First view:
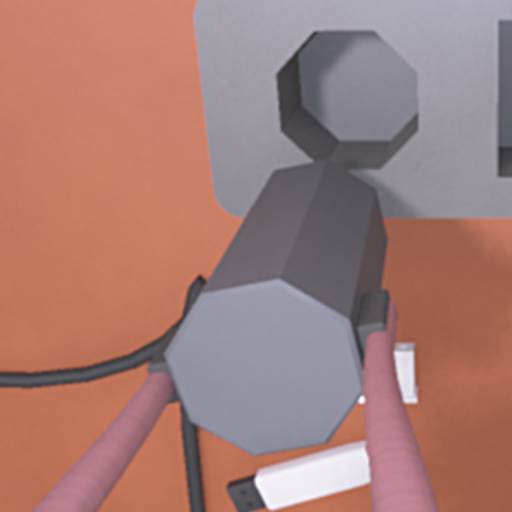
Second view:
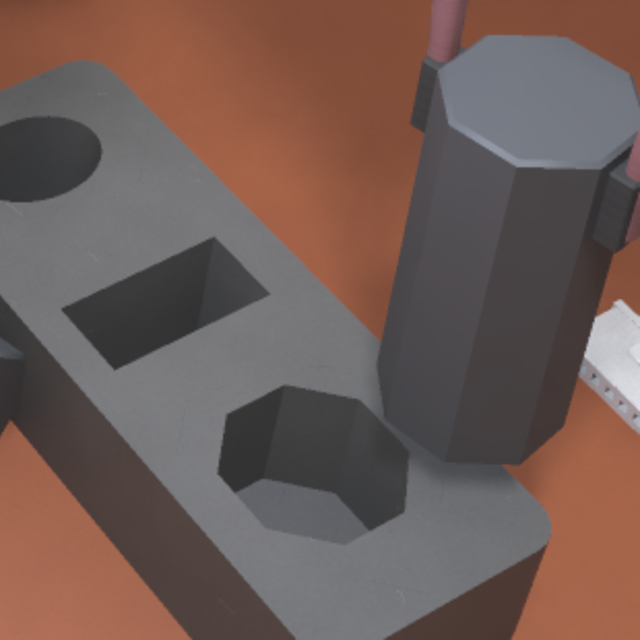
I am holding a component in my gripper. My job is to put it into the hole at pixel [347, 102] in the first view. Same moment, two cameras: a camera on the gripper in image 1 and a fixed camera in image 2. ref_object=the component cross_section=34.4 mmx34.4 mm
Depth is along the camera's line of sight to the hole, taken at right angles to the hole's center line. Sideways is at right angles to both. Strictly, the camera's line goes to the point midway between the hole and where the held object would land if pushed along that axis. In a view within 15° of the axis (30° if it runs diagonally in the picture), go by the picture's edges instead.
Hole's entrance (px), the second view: (314, 462)
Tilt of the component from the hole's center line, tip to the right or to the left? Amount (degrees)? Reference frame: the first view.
2 degrees left
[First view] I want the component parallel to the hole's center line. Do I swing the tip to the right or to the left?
Right
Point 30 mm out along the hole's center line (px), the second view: (338, 364)
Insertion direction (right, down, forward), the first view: [0.06, -0.39, 0.92]
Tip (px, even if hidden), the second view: (468, 398)
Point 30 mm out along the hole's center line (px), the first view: (330, 130)
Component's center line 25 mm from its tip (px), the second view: (489, 311)
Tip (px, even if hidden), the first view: (318, 225)
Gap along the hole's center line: 9.6 mm
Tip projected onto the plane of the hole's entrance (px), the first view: (324, 213)
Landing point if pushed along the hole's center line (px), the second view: (458, 428)
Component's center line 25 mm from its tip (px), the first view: (305, 260)
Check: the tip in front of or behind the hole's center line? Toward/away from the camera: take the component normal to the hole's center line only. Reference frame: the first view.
Behind
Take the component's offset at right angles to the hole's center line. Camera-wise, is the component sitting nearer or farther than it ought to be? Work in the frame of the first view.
farther
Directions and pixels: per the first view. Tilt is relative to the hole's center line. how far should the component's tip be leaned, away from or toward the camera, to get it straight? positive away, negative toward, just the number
-2°
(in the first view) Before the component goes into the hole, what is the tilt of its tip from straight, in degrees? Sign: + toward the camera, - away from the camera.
-2°
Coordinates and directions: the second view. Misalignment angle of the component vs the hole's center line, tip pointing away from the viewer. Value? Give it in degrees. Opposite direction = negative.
-1
